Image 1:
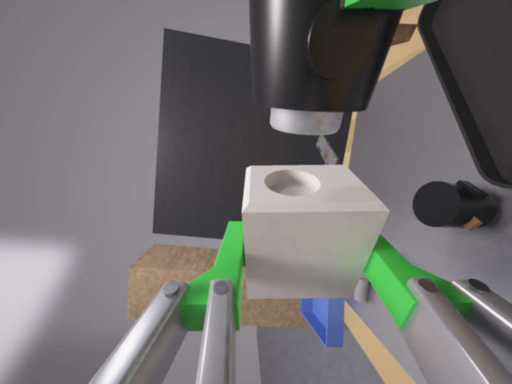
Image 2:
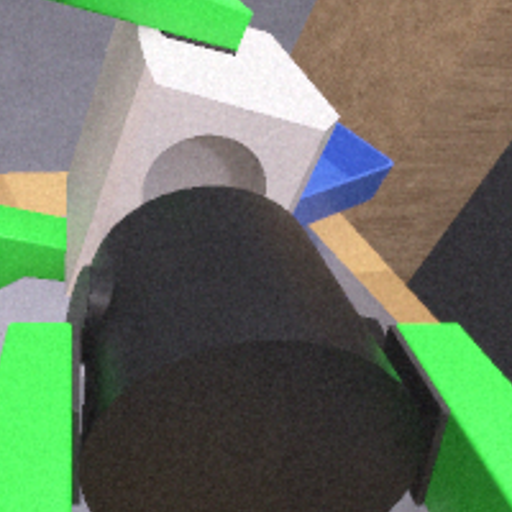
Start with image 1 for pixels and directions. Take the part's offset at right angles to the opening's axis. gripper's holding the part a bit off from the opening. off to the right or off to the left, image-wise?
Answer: to the right
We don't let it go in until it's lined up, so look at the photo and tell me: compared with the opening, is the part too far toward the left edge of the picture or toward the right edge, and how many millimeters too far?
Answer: Toward the right edge, 2.1 mm
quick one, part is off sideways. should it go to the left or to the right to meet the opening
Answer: to the left
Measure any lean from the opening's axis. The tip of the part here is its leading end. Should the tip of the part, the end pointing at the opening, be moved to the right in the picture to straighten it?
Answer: Yes
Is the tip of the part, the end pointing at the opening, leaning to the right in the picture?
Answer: No
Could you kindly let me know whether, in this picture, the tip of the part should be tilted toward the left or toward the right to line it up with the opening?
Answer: The tip should be tilted toward the right.
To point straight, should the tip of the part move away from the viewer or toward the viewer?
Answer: away
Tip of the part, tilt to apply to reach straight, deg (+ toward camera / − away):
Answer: -2°
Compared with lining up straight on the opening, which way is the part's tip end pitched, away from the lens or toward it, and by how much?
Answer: Toward the lens, 2°
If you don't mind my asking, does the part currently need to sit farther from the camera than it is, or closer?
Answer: farther
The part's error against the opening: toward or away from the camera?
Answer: Toward
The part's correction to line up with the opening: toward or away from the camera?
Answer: Away
